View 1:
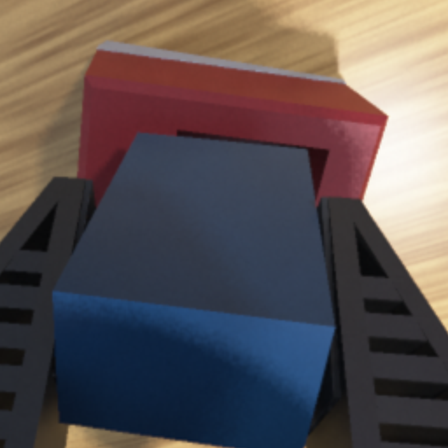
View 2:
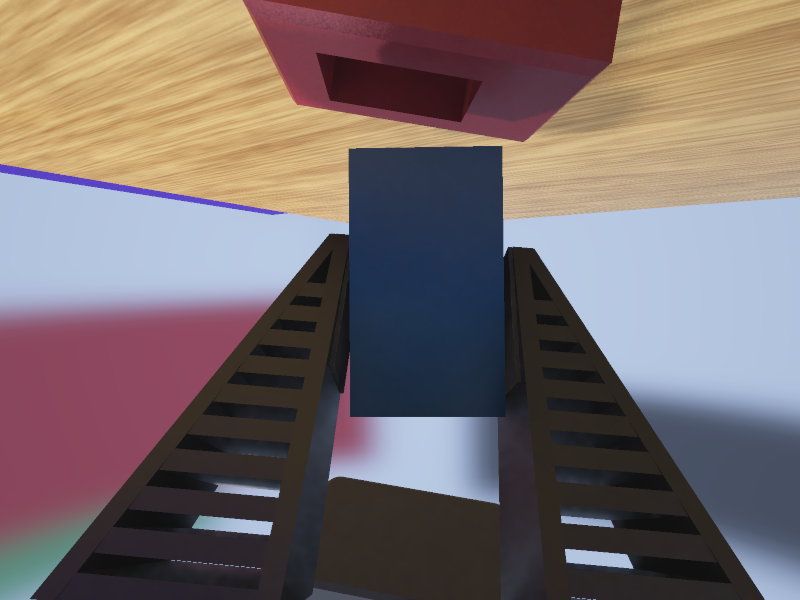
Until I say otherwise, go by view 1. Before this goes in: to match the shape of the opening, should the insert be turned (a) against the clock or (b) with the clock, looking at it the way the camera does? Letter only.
b
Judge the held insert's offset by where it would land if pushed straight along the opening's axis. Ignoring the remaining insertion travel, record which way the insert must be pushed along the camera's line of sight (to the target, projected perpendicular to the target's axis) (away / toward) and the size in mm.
Away, 6.0 mm
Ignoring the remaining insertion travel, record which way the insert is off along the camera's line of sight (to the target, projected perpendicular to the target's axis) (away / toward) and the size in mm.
Toward, 6.0 mm
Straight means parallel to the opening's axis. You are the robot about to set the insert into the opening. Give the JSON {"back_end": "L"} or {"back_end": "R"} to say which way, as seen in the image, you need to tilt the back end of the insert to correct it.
{"back_end": "R"}
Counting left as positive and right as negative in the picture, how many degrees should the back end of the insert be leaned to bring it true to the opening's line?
-10°
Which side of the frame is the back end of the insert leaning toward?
Left
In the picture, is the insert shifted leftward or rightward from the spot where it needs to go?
It's shifted leftward.
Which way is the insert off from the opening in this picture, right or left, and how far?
Left, 5.1 mm
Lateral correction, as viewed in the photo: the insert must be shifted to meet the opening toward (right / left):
Right
